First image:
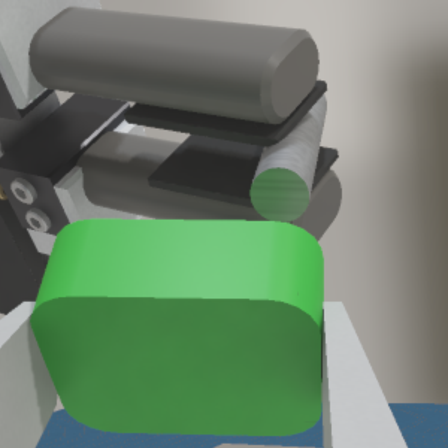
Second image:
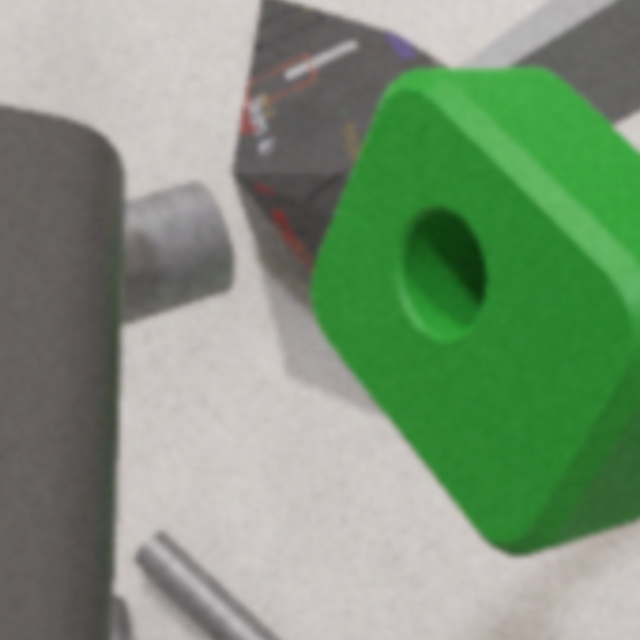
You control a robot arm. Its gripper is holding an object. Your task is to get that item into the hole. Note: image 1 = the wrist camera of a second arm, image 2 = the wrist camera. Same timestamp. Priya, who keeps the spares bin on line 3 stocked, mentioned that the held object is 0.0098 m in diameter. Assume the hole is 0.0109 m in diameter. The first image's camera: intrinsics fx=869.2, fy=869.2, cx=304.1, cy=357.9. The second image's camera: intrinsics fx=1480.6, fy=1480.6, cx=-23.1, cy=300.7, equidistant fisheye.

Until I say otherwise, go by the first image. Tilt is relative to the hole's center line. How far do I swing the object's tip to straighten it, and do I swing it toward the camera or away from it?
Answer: 15.8°, away from the camera
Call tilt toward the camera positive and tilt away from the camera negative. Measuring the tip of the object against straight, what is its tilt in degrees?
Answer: +15.8°
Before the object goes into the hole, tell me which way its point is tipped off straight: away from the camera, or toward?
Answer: Toward
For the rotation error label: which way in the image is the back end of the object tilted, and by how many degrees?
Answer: Right, 4.9°
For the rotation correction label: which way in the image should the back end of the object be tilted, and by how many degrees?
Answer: Left, 4.9°
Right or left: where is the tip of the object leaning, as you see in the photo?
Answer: left
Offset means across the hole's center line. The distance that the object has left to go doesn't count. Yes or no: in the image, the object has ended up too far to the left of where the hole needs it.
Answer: No
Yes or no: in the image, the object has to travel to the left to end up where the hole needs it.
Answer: Yes
